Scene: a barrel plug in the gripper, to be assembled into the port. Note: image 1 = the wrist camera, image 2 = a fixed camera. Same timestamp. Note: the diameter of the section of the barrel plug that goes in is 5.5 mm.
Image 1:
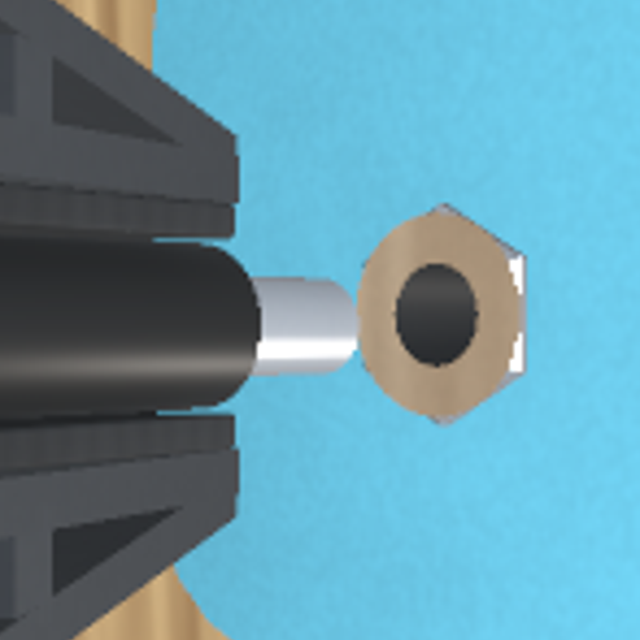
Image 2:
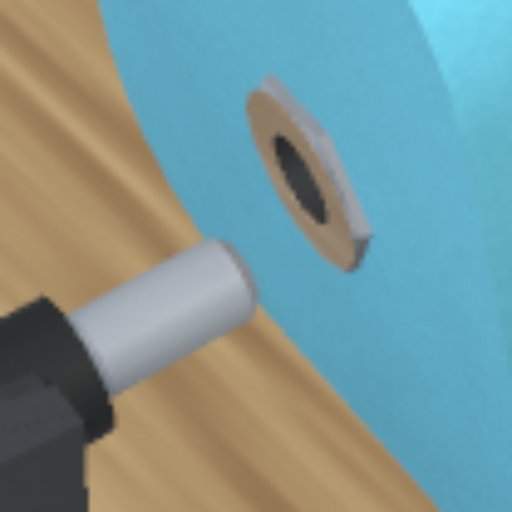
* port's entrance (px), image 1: (436, 314)
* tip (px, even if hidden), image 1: (330, 326)
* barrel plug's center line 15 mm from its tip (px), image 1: (145, 326)
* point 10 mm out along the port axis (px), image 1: (326, 314)
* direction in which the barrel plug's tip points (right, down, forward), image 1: [0.58, 0.01, 0.82]
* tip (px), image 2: (242, 271)
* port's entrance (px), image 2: (300, 179)
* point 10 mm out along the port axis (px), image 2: (151, 261)
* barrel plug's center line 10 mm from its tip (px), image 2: (91, 355)
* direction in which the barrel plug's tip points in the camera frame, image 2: [0.79, -0.41, 0.45]
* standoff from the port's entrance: 5 mm
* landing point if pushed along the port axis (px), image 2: (316, 229)
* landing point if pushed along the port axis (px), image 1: (385, 326)
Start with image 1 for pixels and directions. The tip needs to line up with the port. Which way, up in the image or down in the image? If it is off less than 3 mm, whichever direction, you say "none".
none
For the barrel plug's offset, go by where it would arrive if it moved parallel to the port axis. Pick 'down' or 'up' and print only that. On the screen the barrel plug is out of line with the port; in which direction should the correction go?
up
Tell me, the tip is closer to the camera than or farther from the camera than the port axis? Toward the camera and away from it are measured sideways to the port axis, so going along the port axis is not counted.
farther
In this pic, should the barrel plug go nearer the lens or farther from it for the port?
Nearer
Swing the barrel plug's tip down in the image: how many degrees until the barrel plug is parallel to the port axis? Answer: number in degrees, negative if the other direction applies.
0
